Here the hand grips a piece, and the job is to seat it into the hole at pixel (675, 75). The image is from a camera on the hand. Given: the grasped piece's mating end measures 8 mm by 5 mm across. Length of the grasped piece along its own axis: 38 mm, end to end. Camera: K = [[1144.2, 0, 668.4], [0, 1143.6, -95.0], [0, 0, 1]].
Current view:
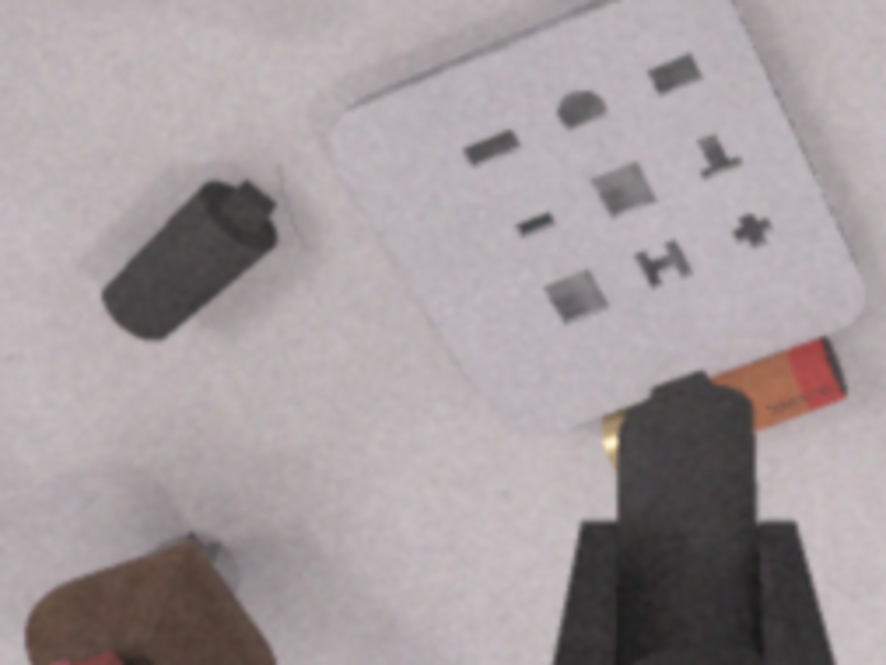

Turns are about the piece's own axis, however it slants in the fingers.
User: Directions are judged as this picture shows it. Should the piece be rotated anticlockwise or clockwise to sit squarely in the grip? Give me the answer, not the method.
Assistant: Clockwise

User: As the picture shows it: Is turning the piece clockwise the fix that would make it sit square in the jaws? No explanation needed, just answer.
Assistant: Yes

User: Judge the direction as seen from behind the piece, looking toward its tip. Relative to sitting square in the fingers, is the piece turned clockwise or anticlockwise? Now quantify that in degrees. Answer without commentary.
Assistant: 26 deg anticlockwise
